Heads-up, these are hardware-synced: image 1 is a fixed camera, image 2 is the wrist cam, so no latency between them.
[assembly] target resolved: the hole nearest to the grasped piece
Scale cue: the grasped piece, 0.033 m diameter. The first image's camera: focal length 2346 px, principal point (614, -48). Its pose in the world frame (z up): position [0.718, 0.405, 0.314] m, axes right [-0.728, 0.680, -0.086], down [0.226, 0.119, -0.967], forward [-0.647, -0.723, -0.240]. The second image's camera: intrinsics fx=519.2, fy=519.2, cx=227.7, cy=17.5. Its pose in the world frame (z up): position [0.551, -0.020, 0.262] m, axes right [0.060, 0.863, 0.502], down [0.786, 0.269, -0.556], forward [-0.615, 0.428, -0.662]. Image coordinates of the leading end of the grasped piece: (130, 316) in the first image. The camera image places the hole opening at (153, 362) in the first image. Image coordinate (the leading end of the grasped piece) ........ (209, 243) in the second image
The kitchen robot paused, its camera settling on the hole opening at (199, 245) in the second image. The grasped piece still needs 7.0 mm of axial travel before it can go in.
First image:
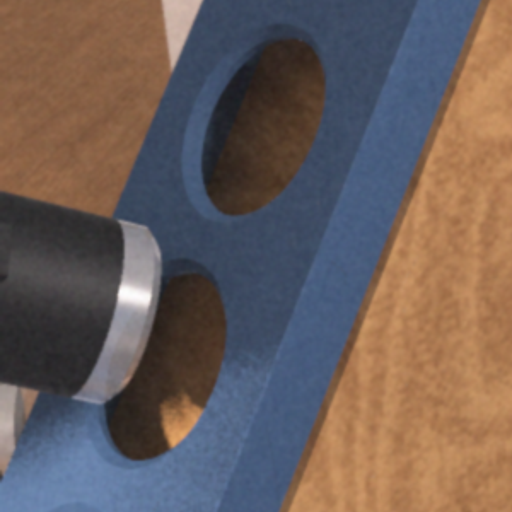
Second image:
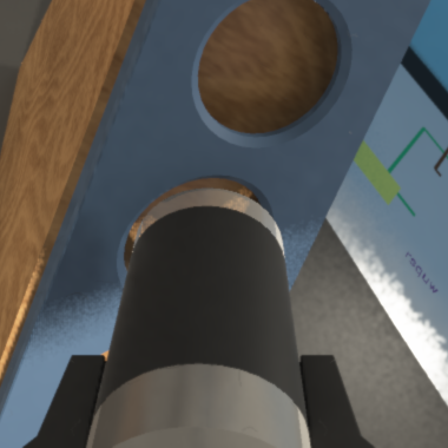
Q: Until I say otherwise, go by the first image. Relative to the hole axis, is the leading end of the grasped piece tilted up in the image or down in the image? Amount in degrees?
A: 6.0 deg up
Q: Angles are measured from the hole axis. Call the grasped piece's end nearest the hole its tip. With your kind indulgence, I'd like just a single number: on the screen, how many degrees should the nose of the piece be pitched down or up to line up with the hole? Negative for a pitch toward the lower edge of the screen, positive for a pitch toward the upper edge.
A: -6.0°
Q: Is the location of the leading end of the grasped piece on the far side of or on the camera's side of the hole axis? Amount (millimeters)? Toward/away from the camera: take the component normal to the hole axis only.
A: 2.0 mm to the far side
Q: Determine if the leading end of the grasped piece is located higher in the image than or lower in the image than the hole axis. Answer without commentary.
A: higher
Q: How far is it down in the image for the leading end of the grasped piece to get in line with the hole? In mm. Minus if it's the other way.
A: 6.4
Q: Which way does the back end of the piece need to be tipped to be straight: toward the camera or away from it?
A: The back end needs to be tipped toward the camera.
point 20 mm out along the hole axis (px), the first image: (67, 332)
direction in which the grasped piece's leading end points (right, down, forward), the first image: [0.86, 0.28, 0.42]
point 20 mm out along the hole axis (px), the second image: (227, 313)
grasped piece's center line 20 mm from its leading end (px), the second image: (205, 320)
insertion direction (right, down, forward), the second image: [-0.34, -0.32, 0.89]
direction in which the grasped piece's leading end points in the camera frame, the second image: [0.00, -0.32, 0.95]
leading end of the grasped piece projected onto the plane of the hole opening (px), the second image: (200, 223)
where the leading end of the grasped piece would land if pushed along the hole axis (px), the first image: (160, 327)
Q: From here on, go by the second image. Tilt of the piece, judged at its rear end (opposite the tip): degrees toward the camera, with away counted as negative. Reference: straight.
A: 7.0°
